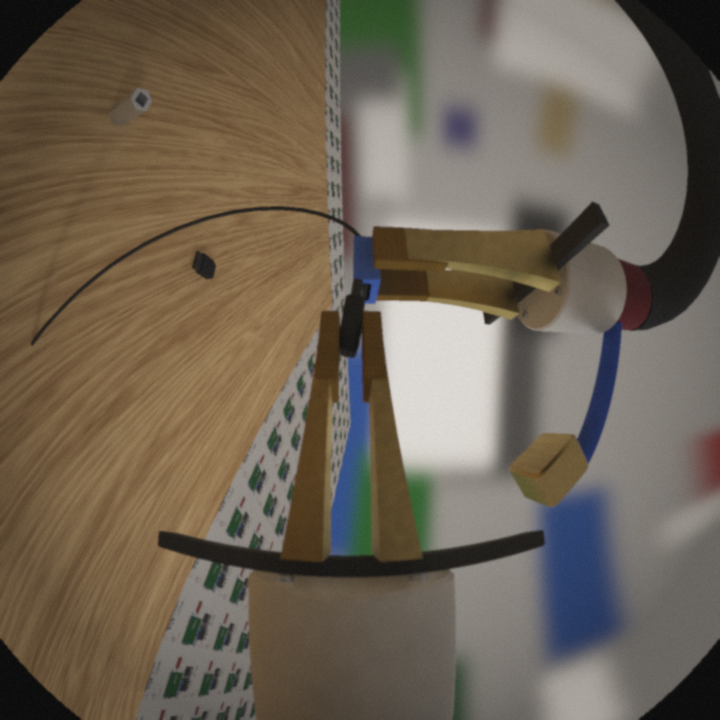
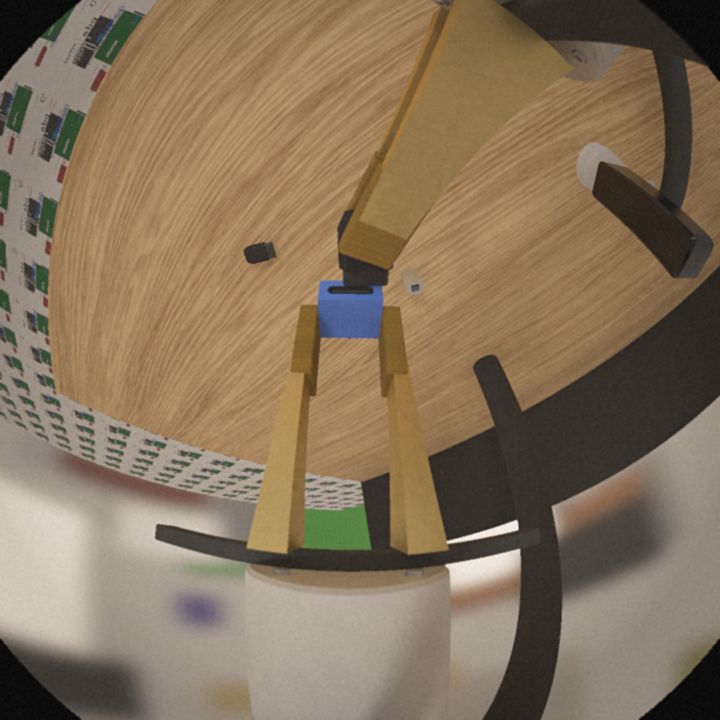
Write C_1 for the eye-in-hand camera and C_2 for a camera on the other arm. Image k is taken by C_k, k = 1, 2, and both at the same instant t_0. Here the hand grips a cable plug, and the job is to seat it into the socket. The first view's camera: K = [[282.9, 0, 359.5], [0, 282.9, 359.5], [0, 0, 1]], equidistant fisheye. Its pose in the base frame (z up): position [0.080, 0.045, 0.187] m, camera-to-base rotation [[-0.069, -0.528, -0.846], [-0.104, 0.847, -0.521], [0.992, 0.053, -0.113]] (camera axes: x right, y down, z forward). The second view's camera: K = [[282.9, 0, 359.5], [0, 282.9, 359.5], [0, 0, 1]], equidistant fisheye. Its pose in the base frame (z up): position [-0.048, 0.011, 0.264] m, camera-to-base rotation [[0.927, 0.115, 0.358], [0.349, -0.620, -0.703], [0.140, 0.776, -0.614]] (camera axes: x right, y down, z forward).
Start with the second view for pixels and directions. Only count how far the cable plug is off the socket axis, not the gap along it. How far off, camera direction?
3.8 mm too far from the camera.
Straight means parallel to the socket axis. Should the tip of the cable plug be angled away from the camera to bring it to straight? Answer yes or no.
yes
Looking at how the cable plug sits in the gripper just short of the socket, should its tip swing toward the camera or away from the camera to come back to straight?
Its tip should swing 8° away from the camera.
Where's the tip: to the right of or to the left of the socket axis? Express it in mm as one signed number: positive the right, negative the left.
+5.9
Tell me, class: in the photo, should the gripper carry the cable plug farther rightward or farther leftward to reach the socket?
It should carry it farther leftward.
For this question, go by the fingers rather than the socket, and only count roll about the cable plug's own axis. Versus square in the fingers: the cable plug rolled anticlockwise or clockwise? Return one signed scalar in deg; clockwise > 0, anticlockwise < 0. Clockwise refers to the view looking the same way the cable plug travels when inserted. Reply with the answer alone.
-2
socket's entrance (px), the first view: (365, 292)
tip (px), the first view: (358, 287)
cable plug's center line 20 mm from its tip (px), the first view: (351, 328)
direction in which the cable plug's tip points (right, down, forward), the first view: [0.14, -0.97, 0.20]
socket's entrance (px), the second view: (350, 290)
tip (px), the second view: (365, 283)
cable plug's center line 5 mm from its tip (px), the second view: (365, 273)
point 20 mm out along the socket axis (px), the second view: (351, 249)
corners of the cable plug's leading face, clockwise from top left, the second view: (343, 281), (387, 280), (388, 286), (342, 286)
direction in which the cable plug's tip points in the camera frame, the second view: [-0.01, 0.67, 0.74]
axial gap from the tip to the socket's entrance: 0.6 mm
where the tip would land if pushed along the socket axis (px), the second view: (365, 284)
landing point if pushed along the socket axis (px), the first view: (358, 286)
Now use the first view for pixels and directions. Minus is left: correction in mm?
3.4 mm
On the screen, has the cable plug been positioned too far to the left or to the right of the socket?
It has been positioned too far to the left.
